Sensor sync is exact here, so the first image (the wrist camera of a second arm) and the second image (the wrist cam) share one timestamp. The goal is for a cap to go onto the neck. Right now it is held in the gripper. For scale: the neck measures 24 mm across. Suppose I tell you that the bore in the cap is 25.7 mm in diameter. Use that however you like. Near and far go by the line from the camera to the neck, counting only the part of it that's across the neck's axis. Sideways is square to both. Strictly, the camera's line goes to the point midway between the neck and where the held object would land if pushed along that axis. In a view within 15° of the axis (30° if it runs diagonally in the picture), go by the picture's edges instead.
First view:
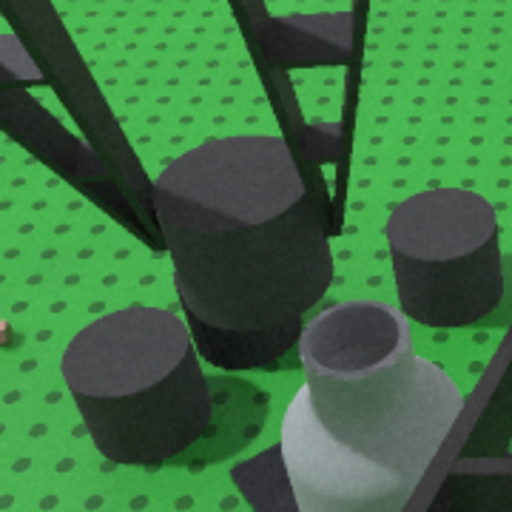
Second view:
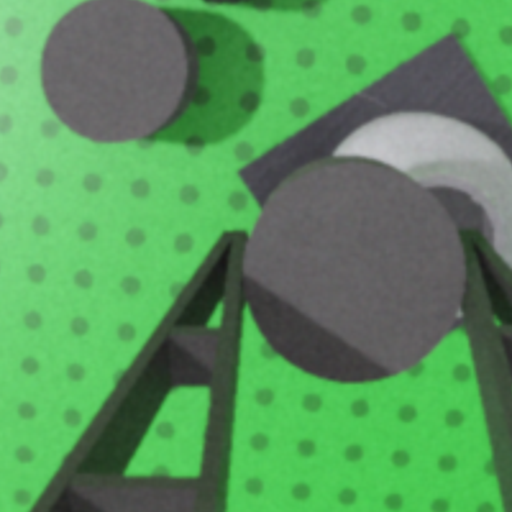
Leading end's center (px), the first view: (260, 279)
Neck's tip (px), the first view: (354, 337)
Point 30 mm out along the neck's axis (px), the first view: (331, 235)
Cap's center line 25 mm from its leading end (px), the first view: (234, 186)
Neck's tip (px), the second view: (439, 241)
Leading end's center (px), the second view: (348, 250)
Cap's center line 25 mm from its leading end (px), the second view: (354, 273)
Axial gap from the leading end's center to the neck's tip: 18.3 mm
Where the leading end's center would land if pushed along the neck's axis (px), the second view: (345, 234)
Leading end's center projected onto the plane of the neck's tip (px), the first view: (277, 340)
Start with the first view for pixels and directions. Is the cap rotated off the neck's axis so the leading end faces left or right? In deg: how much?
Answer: Left, 0.3°
